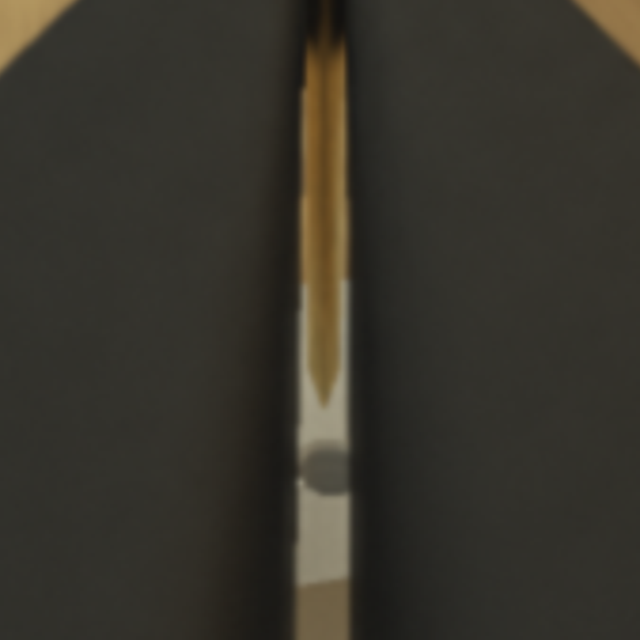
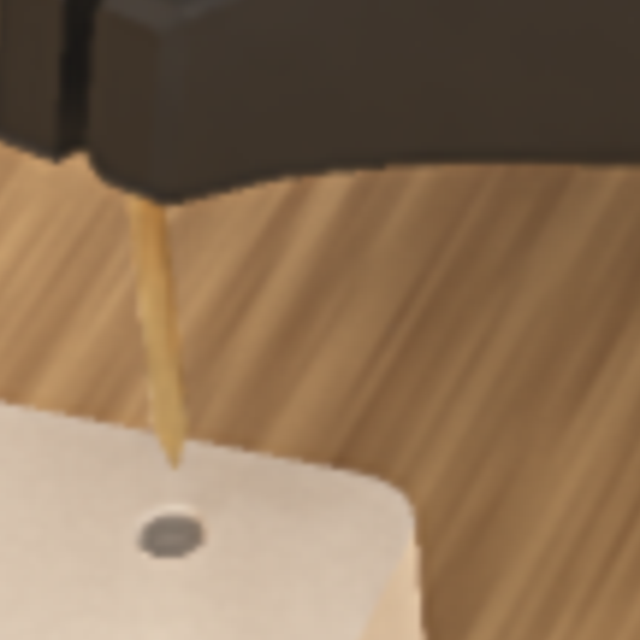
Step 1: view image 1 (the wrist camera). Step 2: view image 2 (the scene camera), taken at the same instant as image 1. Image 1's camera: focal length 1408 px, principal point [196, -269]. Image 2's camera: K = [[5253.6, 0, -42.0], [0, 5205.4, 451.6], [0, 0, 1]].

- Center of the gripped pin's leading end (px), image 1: [323, 408]
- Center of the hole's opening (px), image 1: [330, 466]
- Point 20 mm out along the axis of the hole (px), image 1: [332, 181]
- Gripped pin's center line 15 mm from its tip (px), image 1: [324, 189]
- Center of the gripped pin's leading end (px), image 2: [175, 467]
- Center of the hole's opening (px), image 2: [171, 531]
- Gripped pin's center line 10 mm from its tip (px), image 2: [161, 334]
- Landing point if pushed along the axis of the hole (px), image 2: [182, 529]
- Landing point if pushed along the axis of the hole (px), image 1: [323, 472]
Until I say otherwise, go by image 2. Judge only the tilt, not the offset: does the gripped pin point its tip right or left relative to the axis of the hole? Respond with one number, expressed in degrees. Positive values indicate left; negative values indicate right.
0
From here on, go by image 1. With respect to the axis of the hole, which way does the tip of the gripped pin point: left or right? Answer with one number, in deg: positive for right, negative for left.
0
